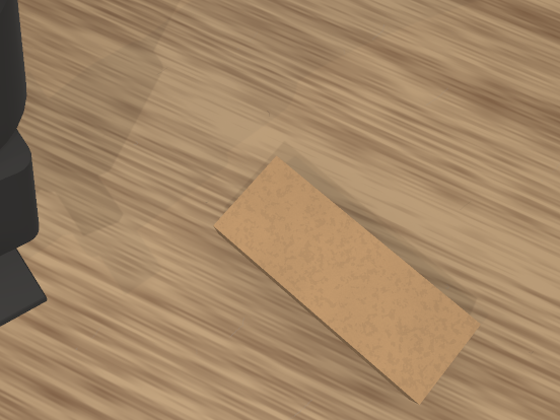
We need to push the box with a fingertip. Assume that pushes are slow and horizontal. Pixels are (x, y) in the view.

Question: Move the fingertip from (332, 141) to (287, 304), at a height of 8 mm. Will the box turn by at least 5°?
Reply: Yes.
